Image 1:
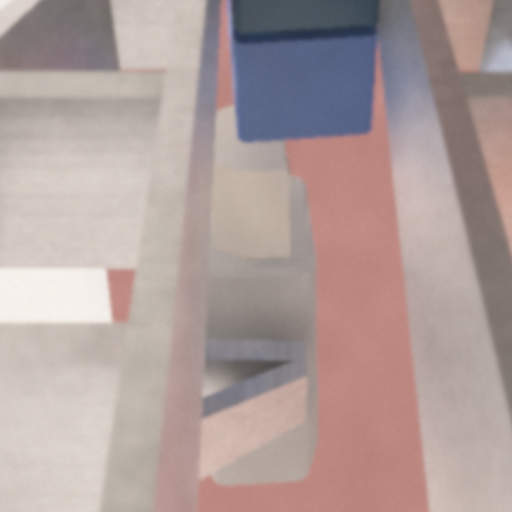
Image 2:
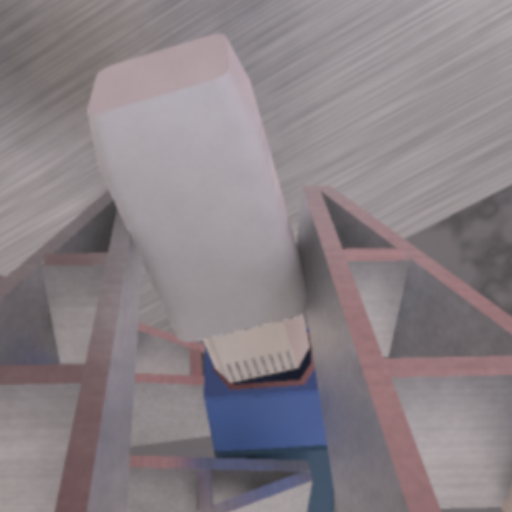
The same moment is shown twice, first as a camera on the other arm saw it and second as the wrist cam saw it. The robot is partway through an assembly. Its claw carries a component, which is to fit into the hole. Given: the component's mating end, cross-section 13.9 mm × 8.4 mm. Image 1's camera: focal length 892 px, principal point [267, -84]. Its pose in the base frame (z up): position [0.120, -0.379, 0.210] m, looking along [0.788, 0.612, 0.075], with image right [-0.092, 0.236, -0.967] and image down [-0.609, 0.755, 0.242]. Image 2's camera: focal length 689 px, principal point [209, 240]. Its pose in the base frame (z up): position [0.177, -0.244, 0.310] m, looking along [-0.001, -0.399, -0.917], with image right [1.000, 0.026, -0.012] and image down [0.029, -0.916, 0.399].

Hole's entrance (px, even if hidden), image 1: [295, 79]
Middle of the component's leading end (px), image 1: [247, 133]
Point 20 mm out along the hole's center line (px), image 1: [294, 207]
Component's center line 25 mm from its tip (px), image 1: [254, 307]
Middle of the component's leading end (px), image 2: [261, 354]
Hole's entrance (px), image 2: [265, 360]
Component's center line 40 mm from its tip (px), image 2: [173, 111]
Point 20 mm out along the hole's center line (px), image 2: [255, 261]
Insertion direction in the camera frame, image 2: [0.12, 0.79, 0.60]
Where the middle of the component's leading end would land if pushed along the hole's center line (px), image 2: [265, 387]
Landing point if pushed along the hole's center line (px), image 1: [245, 84]
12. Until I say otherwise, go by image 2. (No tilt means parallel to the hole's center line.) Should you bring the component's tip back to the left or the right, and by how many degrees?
The left, 10°
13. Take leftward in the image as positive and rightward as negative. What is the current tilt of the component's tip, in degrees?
-10°
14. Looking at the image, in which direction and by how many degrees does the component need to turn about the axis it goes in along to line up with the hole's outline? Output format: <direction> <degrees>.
clockwise 2
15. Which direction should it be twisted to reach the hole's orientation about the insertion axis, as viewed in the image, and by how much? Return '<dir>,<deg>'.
clockwise,2
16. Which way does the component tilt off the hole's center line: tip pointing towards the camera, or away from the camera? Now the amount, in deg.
0°
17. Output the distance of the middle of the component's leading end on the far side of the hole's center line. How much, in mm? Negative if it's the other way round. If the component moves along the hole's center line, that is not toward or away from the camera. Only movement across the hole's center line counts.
-5.5
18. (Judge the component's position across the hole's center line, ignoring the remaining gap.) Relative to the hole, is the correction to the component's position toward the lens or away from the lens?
Away from the lens
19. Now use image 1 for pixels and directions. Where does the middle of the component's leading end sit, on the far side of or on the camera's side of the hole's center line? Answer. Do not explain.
Camera's side
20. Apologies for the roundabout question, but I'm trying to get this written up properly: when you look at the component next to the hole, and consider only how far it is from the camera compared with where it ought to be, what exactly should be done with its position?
Move it farther from the camera
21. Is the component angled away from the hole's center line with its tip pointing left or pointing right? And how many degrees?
Left, 1°
